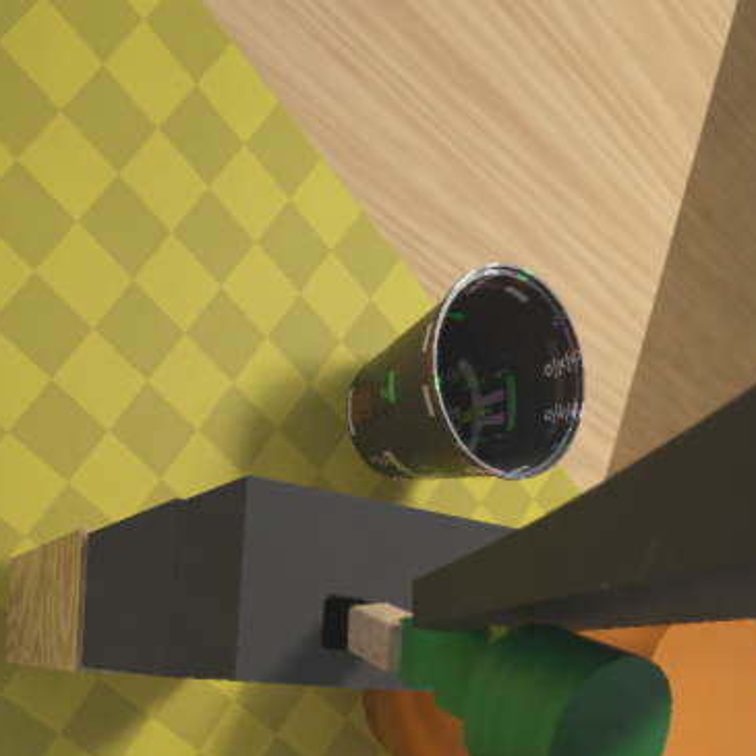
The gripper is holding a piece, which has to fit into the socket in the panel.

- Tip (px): [367, 626]
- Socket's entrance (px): [345, 624]
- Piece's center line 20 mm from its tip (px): [451, 667]
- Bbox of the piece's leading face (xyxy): [346, 602, 388, 651]
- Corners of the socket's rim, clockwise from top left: [325, 596], [368, 601], [364, 651], [322, 648]
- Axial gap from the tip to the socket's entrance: 2.2 mm
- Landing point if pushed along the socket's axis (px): [358, 626]
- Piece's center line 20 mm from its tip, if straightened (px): [460, 625]
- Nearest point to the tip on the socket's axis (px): [354, 624]

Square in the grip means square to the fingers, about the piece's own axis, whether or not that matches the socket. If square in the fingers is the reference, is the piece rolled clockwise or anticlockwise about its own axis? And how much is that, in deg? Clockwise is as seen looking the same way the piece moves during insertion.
9° anticlockwise

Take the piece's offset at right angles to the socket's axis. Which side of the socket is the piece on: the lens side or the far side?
the far side

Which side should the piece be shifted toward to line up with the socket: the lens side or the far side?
the lens side

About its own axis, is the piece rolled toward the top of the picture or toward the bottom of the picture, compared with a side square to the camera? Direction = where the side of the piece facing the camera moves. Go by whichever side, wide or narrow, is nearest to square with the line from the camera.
Down

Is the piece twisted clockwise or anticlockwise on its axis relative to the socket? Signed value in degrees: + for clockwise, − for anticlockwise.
-11

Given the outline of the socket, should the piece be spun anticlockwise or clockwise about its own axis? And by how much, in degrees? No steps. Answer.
11° clockwise

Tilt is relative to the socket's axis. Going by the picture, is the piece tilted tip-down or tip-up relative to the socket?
tip-up

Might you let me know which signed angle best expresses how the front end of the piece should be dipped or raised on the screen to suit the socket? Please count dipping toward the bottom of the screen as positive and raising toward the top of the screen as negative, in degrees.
+15°

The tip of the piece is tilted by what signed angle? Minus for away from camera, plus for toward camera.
-3°
